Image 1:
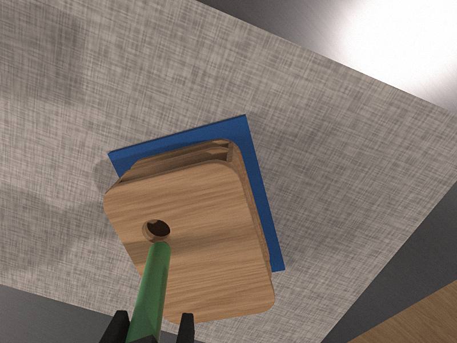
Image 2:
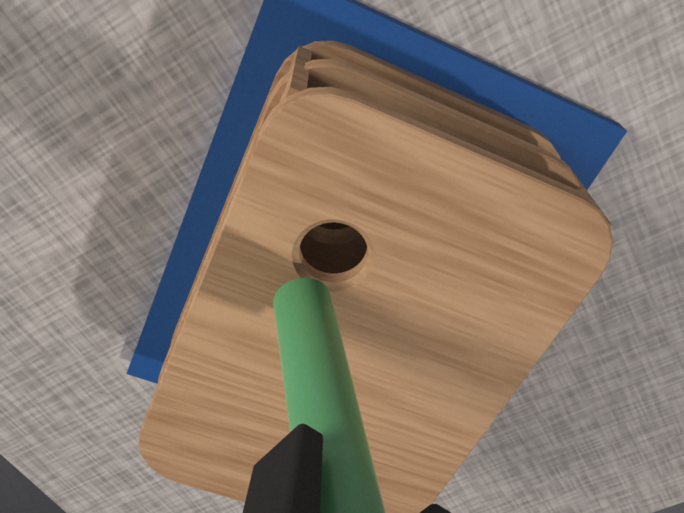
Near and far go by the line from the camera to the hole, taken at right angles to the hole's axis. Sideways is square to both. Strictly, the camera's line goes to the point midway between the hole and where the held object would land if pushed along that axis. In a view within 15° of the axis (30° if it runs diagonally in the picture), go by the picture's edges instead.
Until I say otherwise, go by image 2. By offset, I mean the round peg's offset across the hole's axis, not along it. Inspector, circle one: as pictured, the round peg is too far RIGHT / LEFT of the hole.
Left
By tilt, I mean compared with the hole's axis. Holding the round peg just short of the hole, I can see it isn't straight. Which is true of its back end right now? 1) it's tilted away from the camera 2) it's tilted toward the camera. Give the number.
1
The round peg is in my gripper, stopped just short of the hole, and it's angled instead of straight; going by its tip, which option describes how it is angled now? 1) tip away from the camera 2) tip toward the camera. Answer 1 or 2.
2
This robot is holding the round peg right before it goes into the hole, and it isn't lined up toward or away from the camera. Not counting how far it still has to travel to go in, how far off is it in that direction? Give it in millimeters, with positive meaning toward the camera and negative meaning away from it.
-9 mm
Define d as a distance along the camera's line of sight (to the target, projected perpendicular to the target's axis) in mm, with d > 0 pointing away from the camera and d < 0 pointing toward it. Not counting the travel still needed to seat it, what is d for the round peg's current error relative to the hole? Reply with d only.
9
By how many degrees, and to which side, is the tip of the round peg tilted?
9.2° to the left
